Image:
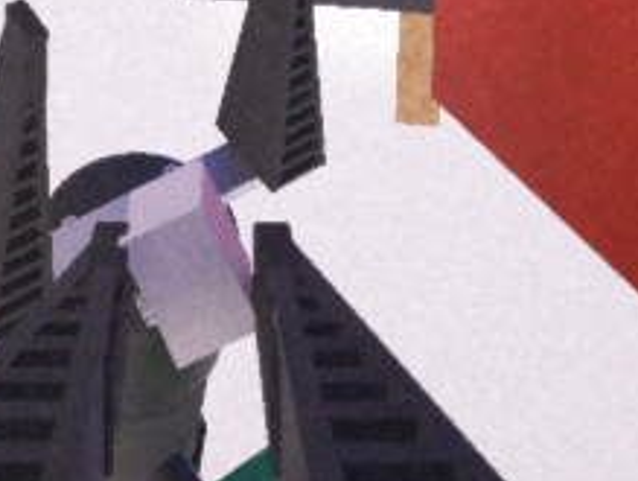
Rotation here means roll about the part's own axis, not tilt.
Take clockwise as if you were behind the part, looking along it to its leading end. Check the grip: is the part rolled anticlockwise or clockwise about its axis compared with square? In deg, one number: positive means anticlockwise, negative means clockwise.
26
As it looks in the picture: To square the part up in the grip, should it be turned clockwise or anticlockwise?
clockwise
